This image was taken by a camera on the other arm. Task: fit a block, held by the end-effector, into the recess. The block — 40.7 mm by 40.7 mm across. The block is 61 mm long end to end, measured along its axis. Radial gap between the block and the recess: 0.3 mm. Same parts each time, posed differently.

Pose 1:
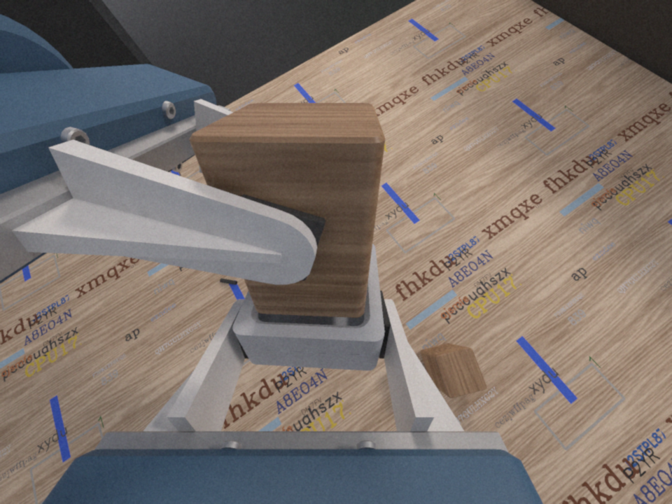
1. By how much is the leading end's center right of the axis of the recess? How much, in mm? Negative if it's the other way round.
0.0

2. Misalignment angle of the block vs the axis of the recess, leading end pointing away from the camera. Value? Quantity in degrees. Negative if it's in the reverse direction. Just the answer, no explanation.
0
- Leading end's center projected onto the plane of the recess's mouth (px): (315, 279)
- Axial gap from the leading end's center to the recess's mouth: 2.1 mm

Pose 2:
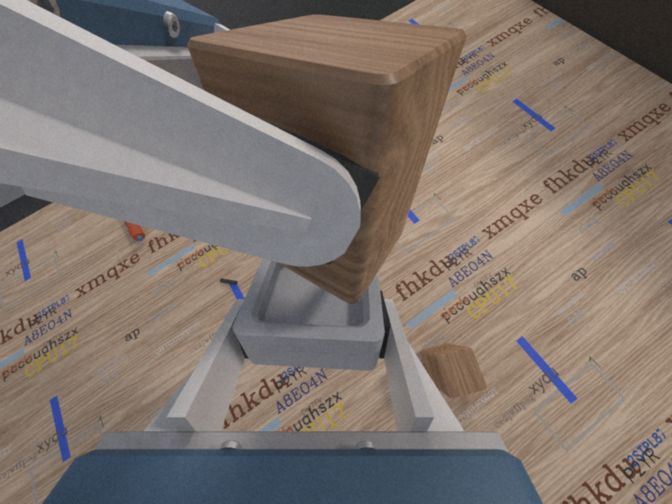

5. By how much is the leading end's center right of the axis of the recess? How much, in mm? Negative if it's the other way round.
9.1

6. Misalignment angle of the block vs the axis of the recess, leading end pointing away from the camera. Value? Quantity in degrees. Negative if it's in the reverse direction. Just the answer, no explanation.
10
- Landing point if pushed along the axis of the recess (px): (336, 274)
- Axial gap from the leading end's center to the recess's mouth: 18.3 mm

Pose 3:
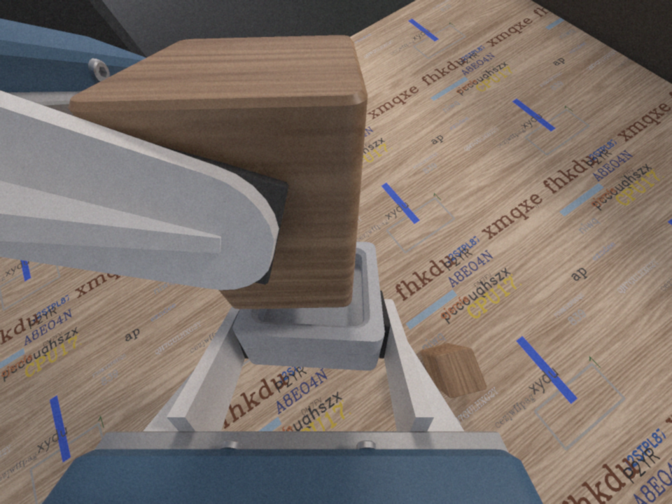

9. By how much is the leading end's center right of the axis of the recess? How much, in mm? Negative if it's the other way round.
-6.7

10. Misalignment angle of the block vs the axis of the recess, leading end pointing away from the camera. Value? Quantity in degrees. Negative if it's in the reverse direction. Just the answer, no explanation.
10
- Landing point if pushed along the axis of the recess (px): (300, 285)
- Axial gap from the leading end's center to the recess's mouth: 14.8 mm

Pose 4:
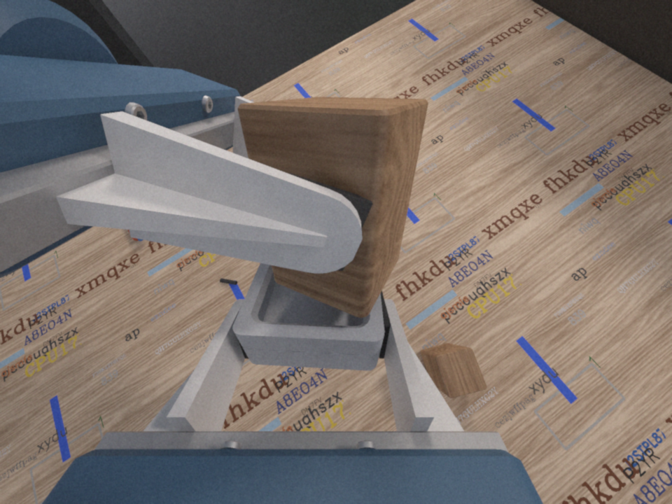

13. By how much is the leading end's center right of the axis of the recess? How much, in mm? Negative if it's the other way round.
10.7

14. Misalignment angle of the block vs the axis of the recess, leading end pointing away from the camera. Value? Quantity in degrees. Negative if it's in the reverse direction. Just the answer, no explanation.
-5
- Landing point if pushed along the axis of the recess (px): (339, 276)
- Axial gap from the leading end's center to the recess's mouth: 4.5 mm

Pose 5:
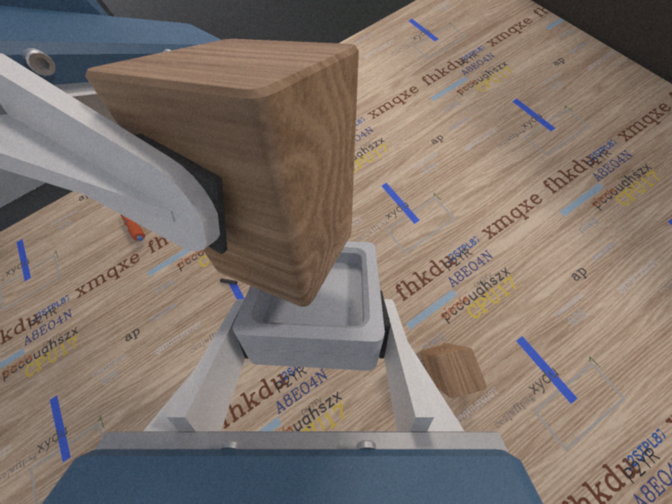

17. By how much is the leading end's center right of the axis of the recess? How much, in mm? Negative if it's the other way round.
-9.6

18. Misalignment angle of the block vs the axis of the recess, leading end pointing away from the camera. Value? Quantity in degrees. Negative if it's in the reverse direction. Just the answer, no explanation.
8
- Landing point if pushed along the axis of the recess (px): (293, 275)
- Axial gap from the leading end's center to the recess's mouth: 14.8 mm

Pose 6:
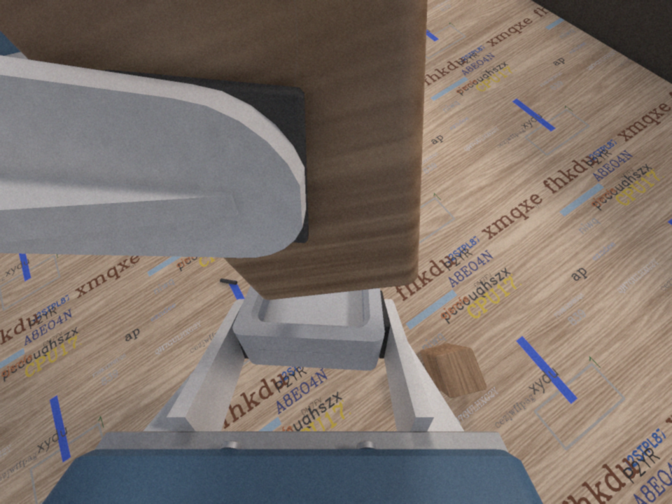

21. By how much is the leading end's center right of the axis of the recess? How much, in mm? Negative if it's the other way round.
8.2

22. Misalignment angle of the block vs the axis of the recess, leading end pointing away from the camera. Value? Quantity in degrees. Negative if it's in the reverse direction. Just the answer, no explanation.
8
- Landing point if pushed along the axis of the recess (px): (336, 302)
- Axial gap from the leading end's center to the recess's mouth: 33.2 mm

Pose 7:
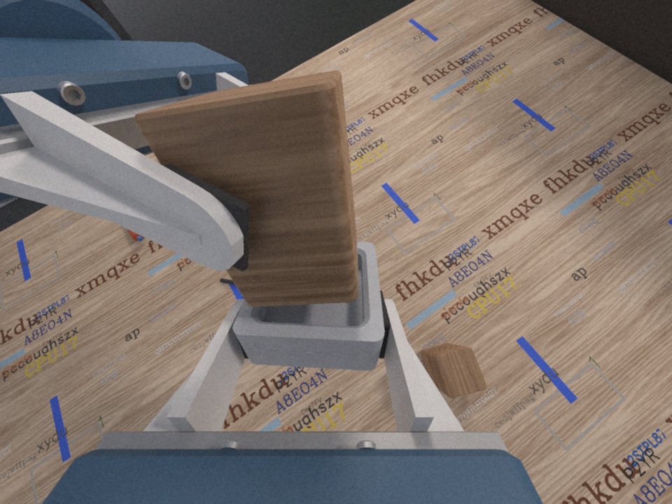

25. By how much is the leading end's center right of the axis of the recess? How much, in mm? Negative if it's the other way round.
-2.4

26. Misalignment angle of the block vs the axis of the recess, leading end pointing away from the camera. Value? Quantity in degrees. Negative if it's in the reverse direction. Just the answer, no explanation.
-2
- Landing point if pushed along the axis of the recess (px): (310, 279)
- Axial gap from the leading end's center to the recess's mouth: 8.6 mm

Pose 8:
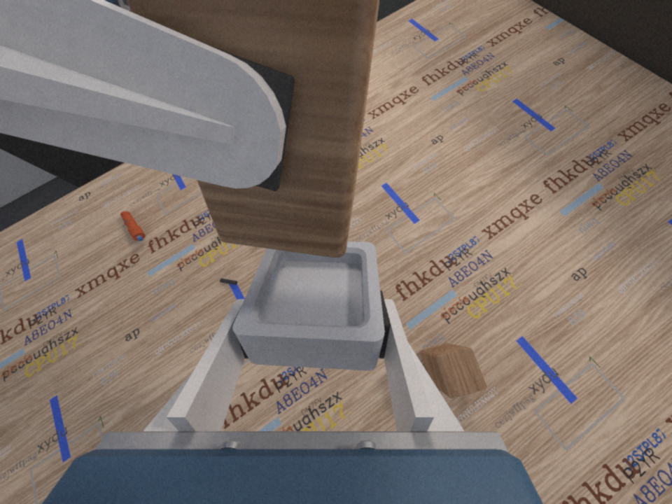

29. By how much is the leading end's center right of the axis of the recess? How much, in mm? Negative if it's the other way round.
-4.7

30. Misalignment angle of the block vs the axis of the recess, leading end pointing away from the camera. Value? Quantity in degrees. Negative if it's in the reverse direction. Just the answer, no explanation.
4
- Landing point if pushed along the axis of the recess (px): (304, 270)
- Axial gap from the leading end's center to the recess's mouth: 29.5 mm
